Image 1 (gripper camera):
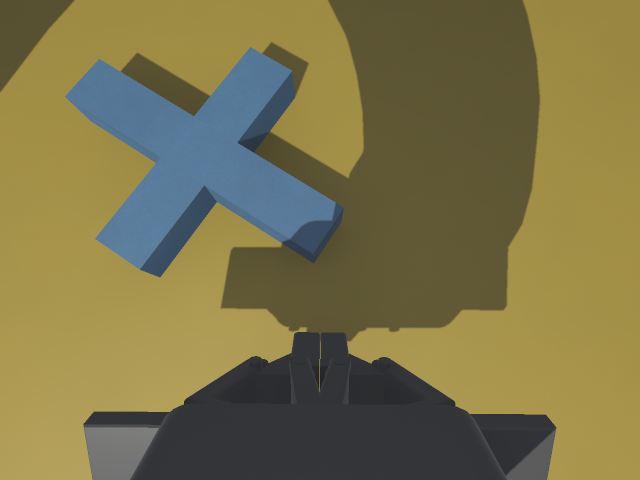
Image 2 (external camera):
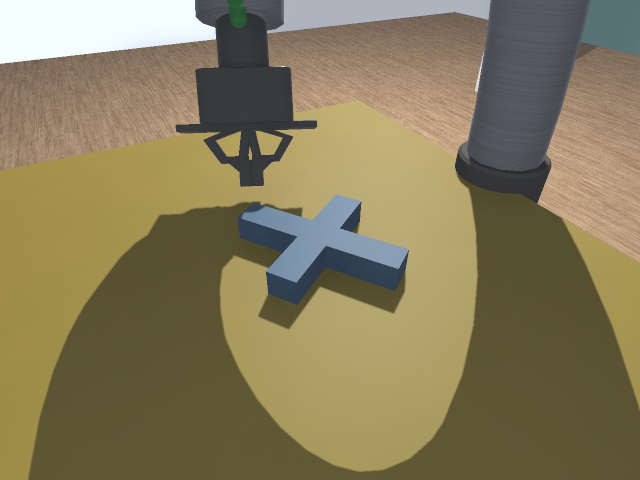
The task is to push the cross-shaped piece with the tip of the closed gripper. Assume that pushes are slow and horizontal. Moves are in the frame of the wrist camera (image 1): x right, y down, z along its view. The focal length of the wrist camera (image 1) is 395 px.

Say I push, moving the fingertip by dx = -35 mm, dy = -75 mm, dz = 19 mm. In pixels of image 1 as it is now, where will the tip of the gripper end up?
[240, 170]

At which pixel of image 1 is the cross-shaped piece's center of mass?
[205, 160]

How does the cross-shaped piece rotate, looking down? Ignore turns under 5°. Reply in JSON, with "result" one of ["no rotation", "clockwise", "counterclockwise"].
{"result": "counterclockwise"}

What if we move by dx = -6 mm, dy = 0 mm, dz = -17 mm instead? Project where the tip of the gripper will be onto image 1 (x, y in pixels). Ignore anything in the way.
[304, 363]

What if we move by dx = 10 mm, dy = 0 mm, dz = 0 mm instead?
[344, 350]

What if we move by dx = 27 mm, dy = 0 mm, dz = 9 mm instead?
[384, 344]
